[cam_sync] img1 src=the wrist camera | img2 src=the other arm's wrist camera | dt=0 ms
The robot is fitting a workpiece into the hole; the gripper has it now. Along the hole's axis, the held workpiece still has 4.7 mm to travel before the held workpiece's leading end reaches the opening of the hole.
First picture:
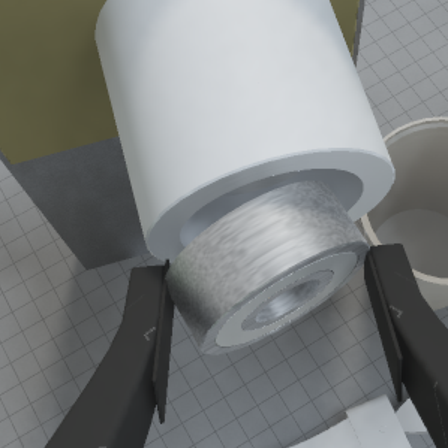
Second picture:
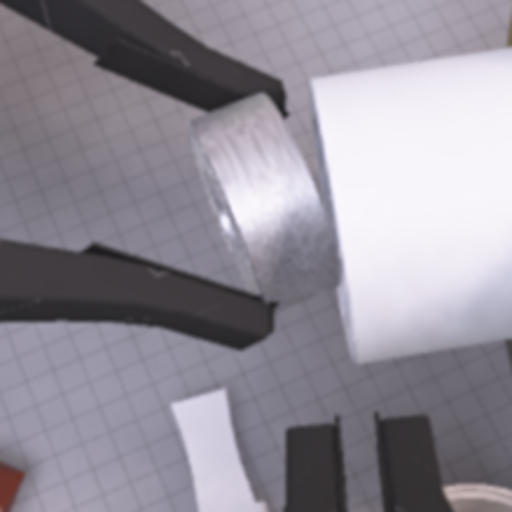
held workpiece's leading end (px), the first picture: (249, 240)
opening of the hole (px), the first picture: (272, 215)
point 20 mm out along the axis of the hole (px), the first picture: (302, 309)
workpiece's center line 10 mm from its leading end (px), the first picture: (276, 283)
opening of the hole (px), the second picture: (330, 223)
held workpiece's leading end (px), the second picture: (298, 191)
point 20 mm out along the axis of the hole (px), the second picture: (219, 241)
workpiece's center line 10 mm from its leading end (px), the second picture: (246, 212)
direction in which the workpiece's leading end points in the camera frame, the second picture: [0.91, -0.39, 0.13]
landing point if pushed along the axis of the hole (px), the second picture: (325, 187)
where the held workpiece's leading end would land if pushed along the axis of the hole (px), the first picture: (243, 218)

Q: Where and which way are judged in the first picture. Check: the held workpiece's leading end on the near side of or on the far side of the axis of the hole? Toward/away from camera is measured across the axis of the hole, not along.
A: near side

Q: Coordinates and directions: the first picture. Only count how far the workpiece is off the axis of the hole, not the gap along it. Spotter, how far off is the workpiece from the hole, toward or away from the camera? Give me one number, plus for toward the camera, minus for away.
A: +3 mm

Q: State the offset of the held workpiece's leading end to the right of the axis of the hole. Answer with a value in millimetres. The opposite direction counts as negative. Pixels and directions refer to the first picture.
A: -6

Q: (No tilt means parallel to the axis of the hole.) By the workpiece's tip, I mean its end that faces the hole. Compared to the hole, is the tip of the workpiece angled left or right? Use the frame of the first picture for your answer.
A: Left.

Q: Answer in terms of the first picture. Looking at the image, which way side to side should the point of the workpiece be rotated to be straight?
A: Right

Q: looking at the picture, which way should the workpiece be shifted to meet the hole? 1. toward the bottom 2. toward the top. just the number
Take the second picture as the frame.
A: 1
